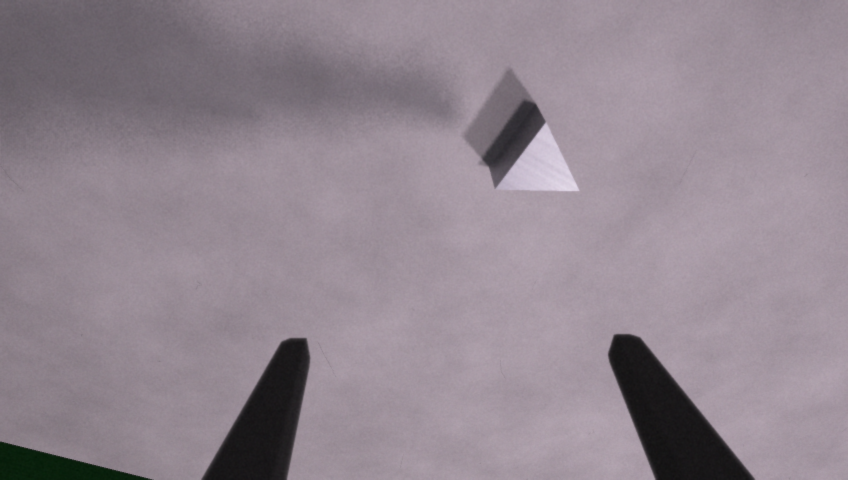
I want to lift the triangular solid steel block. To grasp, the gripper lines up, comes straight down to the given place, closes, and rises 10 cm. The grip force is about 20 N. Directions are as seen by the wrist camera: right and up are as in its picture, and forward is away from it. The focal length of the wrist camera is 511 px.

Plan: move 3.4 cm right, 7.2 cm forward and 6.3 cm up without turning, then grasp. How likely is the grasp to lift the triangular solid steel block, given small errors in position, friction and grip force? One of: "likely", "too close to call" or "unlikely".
too close to call

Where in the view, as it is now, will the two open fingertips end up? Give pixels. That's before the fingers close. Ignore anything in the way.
(447, 130) and (632, 129)

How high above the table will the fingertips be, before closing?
1.6 cm

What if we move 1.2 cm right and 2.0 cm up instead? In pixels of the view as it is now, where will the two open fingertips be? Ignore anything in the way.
(361, 258) and (662, 256)

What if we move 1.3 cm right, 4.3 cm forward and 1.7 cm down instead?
(383, 375) and (602, 372)

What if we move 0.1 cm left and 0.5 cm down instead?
(302, 371) and (605, 367)

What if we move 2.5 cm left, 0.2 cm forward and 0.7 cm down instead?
(196, 376) and (495, 372)
